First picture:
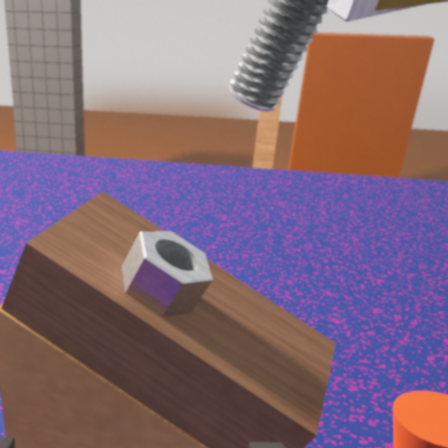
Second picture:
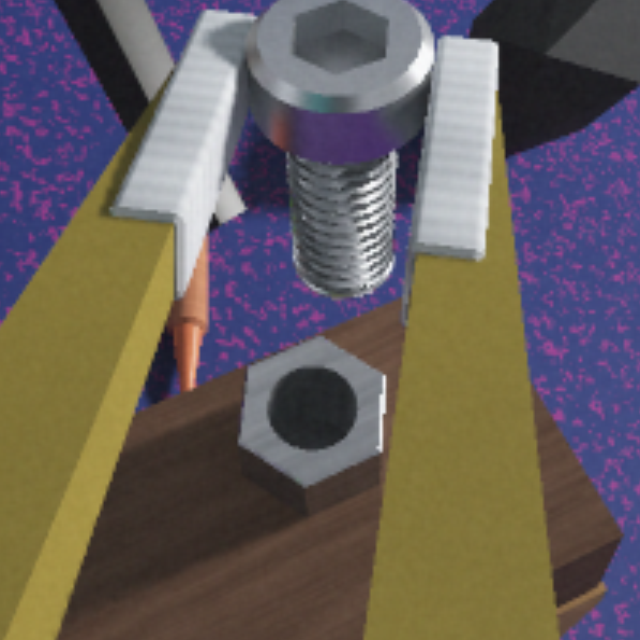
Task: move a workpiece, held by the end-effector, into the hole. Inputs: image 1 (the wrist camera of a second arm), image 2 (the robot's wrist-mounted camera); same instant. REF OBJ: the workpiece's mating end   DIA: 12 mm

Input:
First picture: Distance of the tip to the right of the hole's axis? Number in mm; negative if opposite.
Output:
-3.4

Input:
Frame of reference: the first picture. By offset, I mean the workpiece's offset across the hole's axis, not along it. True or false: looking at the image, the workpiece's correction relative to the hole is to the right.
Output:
True

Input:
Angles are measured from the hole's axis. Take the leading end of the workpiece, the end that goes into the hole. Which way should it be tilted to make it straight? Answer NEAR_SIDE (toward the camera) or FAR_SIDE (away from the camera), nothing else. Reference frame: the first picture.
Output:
NEAR_SIDE

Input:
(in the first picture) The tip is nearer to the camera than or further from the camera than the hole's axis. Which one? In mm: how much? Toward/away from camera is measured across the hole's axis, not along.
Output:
further, 2.5 mm

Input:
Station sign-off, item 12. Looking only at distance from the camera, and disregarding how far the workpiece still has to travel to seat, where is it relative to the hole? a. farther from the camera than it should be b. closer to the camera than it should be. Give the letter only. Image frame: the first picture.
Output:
a

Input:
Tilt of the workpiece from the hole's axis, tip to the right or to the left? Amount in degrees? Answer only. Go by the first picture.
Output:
right, 3°

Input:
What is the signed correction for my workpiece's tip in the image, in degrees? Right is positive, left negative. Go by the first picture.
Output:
-3°
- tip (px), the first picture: (251, 97)
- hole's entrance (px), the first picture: (176, 254)
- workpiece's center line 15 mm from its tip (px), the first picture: (285, 29)
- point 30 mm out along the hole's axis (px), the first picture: (235, 155)
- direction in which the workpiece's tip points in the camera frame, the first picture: [-0.32, 0.63, 0.71]
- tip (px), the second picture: (343, 260)
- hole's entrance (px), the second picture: (312, 407)
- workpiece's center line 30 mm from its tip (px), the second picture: (340, 77)
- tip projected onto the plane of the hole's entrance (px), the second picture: (342, 409)
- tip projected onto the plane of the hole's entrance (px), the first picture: (168, 244)

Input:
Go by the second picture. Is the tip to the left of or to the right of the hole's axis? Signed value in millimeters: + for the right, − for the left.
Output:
4.2

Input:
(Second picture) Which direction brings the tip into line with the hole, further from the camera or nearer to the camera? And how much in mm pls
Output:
further, 0.4 mm
